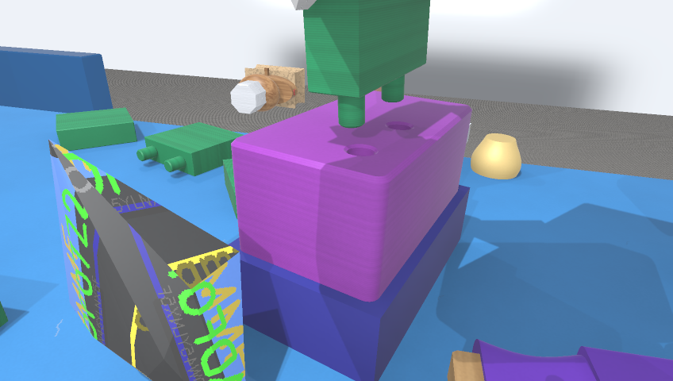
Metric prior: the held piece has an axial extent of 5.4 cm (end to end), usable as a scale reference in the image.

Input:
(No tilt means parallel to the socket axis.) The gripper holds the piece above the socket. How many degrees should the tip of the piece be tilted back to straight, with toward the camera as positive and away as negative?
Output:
+2°
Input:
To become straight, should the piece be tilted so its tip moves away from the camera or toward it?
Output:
It should be tilted so its tip moves toward the camera.
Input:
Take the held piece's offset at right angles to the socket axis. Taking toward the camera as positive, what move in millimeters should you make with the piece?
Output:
5.1 mm
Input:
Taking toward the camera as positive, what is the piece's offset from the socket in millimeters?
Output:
-5.1 mm
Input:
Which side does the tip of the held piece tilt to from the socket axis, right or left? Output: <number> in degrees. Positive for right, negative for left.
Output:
3
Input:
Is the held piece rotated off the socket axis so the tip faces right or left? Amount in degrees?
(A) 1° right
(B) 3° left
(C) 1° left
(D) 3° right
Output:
D
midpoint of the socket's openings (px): x=382, y=136
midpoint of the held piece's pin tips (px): x=373, y=111
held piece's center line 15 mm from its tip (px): x=374, y=61
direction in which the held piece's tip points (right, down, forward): [0.03, 0.89, 0.46]
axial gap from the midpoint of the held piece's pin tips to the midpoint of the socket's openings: 6.4 mm
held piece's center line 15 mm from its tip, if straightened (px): x=377, y=60
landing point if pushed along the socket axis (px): x=372, y=130
